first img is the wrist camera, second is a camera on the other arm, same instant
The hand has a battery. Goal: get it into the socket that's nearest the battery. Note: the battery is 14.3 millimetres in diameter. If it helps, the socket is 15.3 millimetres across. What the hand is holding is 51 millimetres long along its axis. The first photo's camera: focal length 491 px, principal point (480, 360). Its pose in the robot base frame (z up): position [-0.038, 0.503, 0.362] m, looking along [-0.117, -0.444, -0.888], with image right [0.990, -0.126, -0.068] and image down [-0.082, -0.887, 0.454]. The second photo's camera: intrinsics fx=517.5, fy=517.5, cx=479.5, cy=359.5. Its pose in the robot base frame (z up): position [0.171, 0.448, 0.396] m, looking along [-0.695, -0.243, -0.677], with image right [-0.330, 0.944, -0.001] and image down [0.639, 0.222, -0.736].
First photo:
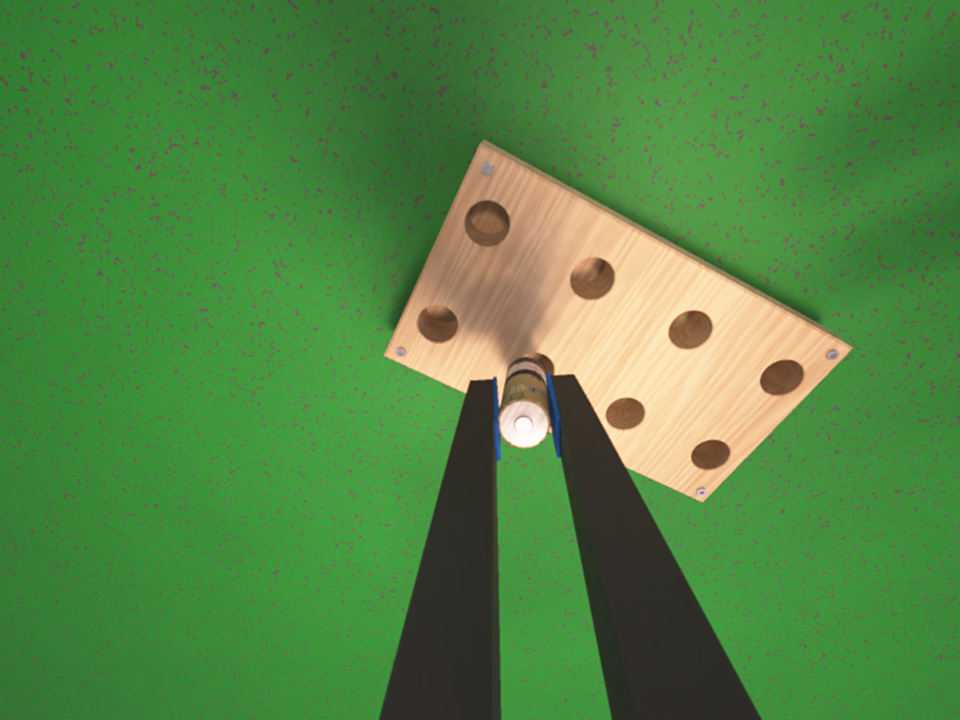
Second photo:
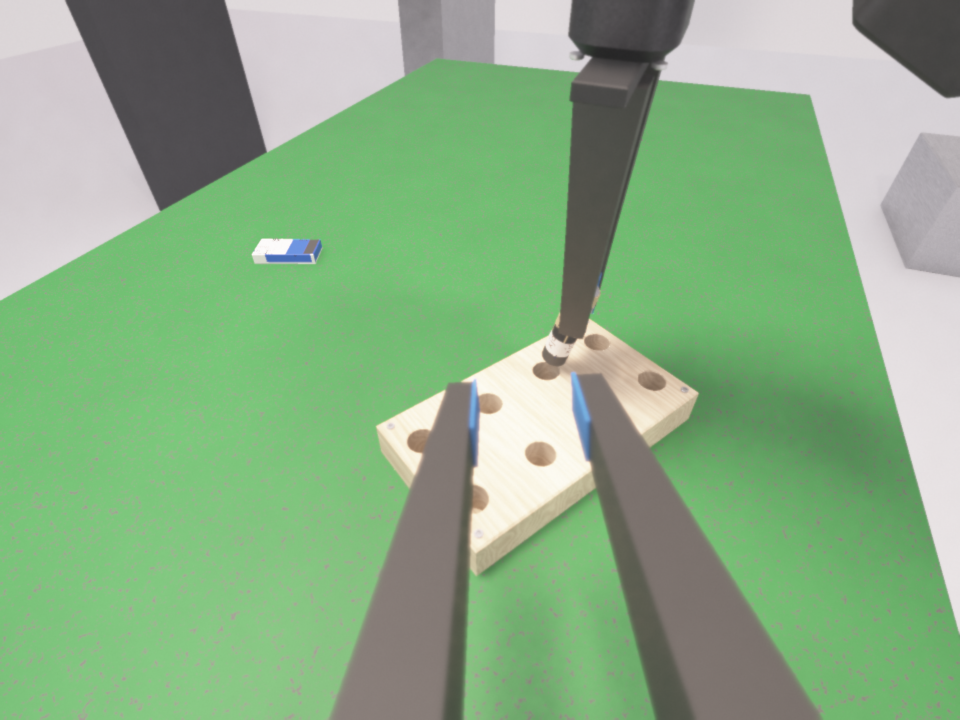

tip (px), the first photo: (525, 375)
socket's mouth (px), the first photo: (534, 371)
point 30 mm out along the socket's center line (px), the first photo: (537, 414)
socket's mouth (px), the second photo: (546, 370)
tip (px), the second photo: (553, 357)
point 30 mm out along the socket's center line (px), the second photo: (551, 328)
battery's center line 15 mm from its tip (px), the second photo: (562, 338)
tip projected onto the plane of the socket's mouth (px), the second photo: (552, 367)
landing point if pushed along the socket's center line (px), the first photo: (525, 365)
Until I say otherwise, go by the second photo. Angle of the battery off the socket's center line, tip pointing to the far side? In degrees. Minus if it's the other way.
2
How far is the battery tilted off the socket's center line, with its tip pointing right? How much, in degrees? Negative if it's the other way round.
-14
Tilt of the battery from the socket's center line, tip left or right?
left
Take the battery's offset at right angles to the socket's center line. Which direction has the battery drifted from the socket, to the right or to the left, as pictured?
It has drifted to the right.
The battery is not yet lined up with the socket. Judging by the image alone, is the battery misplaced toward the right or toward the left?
Toward the right
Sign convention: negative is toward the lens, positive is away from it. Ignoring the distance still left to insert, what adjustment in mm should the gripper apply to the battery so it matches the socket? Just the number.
-2.7
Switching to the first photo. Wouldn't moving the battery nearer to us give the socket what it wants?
No
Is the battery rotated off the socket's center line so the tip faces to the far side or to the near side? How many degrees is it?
far side, 14°
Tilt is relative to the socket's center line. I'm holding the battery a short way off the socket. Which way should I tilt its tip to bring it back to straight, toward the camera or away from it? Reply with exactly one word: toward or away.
toward
